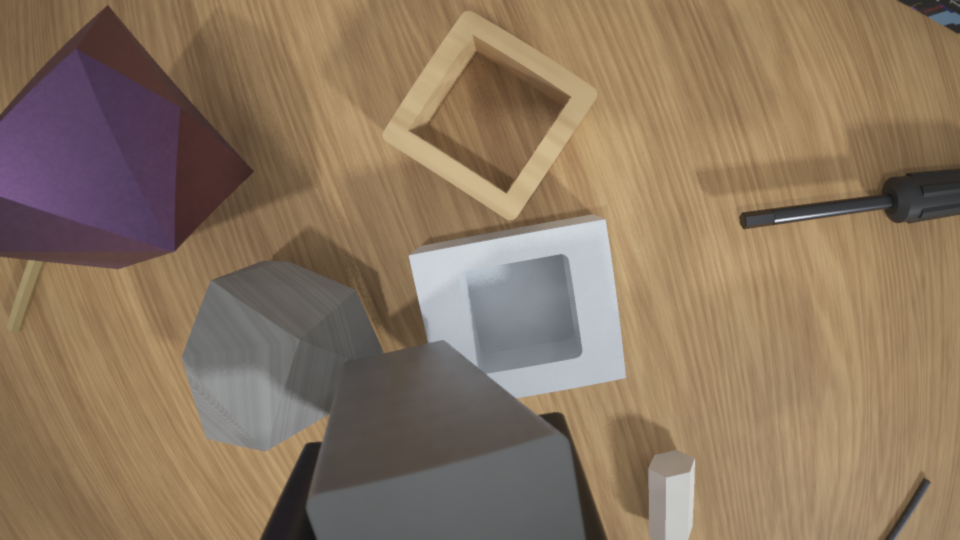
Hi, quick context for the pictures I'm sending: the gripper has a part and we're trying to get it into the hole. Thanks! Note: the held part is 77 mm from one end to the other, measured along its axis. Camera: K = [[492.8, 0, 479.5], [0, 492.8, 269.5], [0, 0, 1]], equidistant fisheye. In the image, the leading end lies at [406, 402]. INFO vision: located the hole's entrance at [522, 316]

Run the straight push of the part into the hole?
Not yet. Swing the part's rear end 13° left and 15° away from the camera, pivoting on its leading end. Shift the part 0.0238 m right and 0.0258 m toward the camera. Then guide it straight in.

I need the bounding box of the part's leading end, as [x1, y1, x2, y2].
[341, 338, 469, 462]

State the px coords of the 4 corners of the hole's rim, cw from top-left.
[457, 272], [567, 252], [583, 356], [478, 375]

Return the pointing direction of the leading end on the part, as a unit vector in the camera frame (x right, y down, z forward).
[-0.22, 0.01, 0.97]

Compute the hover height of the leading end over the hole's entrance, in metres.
0.0098

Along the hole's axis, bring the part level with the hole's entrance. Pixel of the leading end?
[413, 386]
